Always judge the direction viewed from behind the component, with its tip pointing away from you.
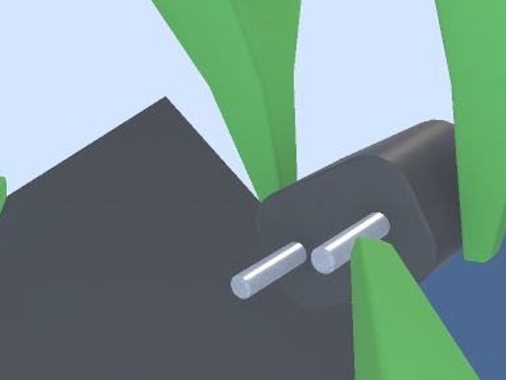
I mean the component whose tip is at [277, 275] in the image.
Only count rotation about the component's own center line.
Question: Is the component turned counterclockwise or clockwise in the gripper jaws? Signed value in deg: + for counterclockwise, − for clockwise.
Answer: -24
